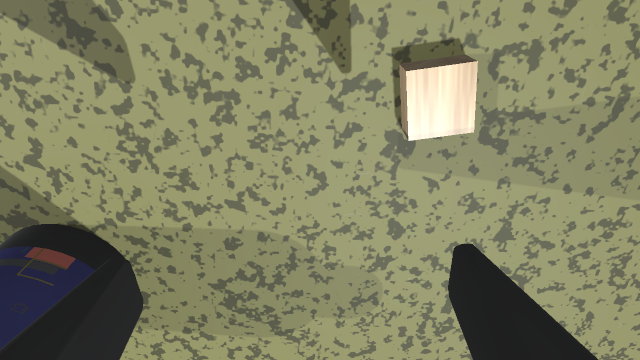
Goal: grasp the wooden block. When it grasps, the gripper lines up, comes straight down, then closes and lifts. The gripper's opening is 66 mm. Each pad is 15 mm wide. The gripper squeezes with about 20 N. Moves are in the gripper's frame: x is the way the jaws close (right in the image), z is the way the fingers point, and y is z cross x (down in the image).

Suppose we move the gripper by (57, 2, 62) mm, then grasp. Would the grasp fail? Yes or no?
Yes

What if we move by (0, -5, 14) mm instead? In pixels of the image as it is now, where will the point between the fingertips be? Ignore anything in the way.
(294, 218)

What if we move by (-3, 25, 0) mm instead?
(288, 355)

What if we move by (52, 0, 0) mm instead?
(544, 265)

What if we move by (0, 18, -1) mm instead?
(298, 339)
